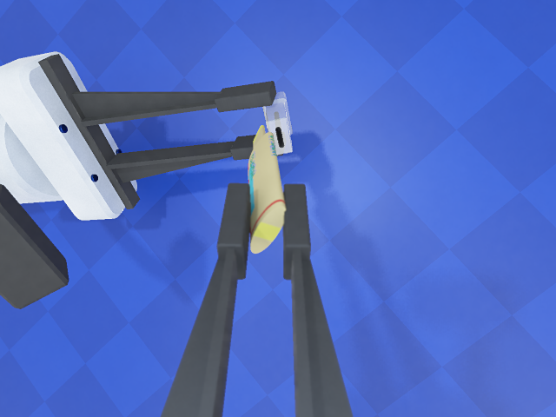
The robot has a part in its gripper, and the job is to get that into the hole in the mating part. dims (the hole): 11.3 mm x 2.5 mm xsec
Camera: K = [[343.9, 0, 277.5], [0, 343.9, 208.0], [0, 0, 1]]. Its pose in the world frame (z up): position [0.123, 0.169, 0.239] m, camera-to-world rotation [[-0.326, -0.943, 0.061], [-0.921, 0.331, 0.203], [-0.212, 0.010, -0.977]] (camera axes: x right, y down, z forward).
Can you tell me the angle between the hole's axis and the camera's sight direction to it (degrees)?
26
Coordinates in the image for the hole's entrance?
(279, 137)
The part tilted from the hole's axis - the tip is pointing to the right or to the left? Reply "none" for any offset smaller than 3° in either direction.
none
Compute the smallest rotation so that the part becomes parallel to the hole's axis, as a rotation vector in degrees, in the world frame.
[-1, 1, -1]
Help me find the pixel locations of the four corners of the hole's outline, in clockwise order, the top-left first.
(275, 127), (280, 126), (284, 146), (279, 147)
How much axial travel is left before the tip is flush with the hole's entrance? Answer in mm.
0.2 mm
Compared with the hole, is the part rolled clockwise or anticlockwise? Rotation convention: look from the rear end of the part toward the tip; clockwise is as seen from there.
Clockwise
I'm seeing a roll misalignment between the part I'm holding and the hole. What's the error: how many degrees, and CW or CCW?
37° CW
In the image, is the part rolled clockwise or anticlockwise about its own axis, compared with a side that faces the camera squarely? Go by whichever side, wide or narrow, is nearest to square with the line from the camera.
Clockwise
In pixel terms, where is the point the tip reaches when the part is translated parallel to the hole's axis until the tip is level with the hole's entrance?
(258, 133)
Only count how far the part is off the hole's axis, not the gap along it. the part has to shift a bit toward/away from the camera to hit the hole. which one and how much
away, 2.8 mm
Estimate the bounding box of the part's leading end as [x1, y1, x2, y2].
[253, 124, 264, 142]
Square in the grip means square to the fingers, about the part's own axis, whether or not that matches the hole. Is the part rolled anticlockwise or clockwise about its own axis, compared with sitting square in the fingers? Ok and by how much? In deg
26° clockwise
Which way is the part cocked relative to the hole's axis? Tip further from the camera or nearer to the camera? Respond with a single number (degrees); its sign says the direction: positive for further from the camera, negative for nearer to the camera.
-1
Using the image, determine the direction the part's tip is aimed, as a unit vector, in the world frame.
[0.66, 0.03, -0.75]
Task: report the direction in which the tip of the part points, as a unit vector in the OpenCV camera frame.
[-0.09, -0.62, 0.78]
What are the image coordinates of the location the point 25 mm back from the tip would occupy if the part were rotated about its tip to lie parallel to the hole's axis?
(258, 159)
